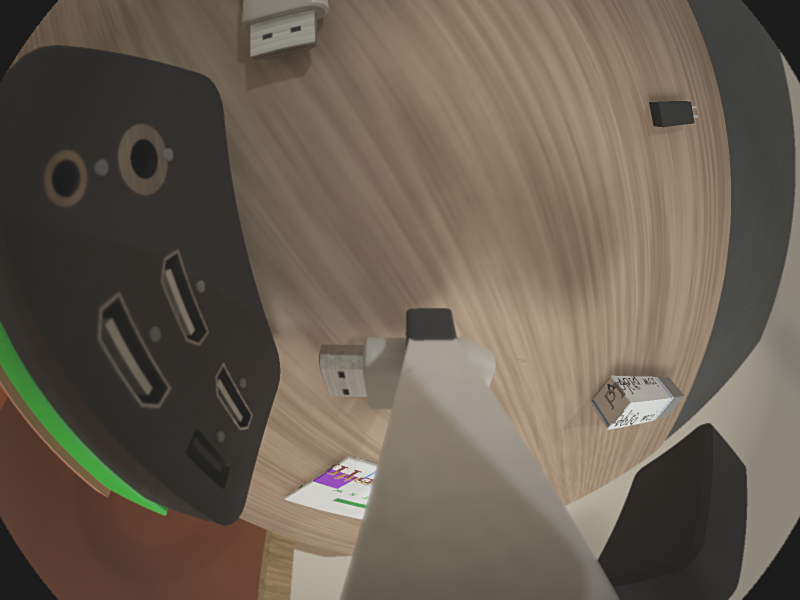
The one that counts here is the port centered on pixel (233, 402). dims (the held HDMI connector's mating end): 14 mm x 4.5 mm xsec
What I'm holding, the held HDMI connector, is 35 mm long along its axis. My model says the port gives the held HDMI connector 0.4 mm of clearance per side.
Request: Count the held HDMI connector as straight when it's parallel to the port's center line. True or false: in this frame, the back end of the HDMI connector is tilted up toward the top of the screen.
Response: False
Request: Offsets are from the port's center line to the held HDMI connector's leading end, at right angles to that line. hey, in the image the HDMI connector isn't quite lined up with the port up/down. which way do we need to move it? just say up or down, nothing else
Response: down
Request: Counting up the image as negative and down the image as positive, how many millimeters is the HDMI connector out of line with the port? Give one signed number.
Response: -6 mm
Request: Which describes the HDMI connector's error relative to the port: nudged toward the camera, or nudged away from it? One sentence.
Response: It's nudged away from the camera.
